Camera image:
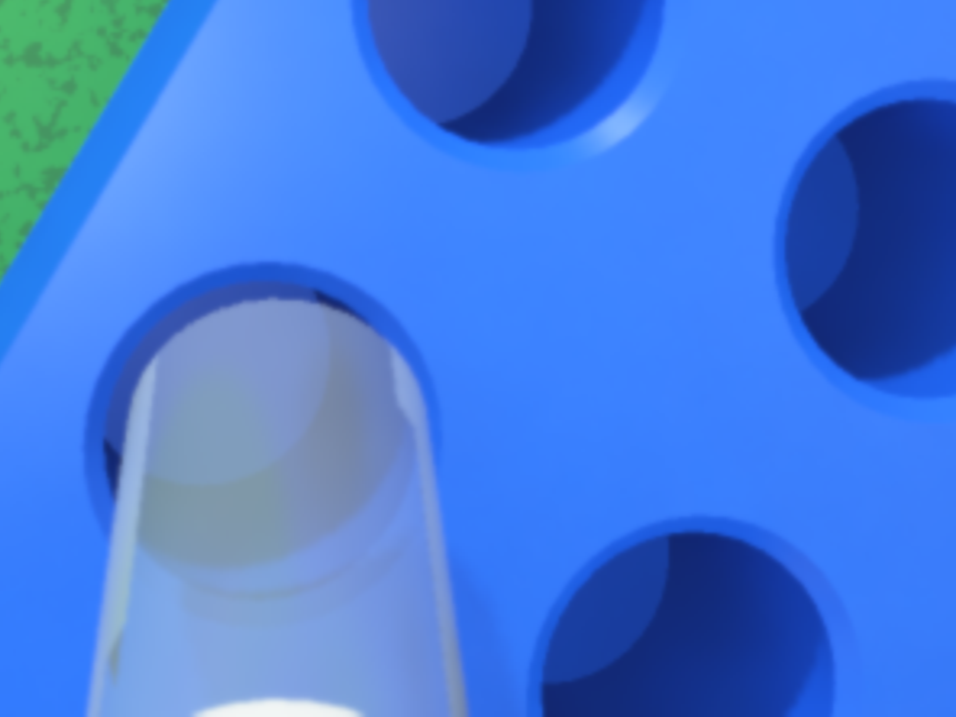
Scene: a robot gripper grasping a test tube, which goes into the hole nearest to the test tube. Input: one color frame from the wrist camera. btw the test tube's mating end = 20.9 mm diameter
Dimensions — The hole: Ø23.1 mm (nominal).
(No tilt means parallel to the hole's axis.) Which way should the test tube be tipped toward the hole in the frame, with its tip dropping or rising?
dropping
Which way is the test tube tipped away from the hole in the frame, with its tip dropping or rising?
rising
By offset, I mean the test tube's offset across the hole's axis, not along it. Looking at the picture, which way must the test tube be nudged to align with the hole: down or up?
Down
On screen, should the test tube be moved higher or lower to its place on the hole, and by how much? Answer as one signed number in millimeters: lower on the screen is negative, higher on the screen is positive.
-2.0 mm
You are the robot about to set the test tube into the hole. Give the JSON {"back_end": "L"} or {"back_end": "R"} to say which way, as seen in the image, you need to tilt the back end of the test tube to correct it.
{"back_end": "R"}
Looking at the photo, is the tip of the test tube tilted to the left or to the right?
To the right.
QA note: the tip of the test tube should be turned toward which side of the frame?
Left
